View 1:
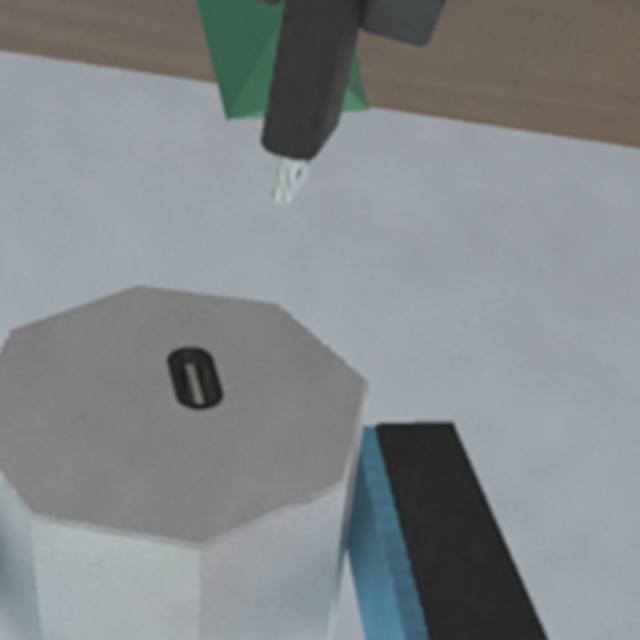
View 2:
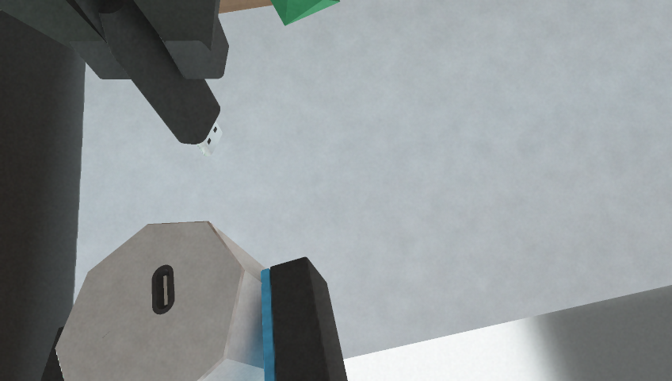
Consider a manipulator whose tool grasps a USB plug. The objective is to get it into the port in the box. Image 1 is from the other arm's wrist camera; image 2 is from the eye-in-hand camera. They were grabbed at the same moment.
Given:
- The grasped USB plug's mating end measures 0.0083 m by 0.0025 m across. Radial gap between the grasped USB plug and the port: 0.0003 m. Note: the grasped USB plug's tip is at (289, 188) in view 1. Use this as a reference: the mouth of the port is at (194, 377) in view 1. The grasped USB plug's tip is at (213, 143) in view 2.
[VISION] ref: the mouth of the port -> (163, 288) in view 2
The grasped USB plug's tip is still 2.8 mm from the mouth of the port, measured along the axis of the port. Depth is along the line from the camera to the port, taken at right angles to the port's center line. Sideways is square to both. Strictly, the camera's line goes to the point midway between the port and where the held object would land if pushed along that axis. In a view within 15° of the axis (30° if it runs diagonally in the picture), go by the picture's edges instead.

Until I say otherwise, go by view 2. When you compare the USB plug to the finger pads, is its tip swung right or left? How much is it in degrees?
right, 7 degrees

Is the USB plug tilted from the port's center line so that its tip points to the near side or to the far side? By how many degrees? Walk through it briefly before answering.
If it were straight, the USB plug would be seen about 51° from end-on
It's seen about 48° from end-on
Its rear end leans 51 - 48 = 3° to the near side, so its tip points to the far side
=> far side, 3 degrees

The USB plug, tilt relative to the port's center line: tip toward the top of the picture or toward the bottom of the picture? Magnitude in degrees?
down, 5 degrees

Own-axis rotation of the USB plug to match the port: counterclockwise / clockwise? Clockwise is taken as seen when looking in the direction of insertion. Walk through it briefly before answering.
Across its tip, its midline runs from (206, 156) to (219, 131)
Matched to the port, that would run from (215, 155) to (211, 132)
So it's rolled about 31° clockwise
=> counterclockwise

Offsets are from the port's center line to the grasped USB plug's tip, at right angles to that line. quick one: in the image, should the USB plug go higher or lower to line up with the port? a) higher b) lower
b

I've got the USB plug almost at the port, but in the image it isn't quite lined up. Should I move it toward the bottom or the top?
bottom

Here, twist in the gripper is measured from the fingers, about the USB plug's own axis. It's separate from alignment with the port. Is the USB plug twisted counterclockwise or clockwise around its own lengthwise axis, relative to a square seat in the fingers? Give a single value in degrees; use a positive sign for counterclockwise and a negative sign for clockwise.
-12
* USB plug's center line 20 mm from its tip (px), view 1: (320, 30)
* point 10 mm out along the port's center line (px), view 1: (196, 299)
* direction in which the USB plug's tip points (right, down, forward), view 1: [-0.06, 0.72, 0.69]
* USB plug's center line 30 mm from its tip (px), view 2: (142, 36)
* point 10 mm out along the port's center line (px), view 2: (128, 272)
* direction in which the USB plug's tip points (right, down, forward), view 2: [0.14, 0.53, 0.84]
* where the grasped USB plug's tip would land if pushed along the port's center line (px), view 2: (219, 150)
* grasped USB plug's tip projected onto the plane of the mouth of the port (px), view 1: (287, 208)

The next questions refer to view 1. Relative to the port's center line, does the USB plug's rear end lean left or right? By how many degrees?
right, 6 degrees

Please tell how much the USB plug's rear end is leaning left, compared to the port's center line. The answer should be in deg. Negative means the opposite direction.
-6
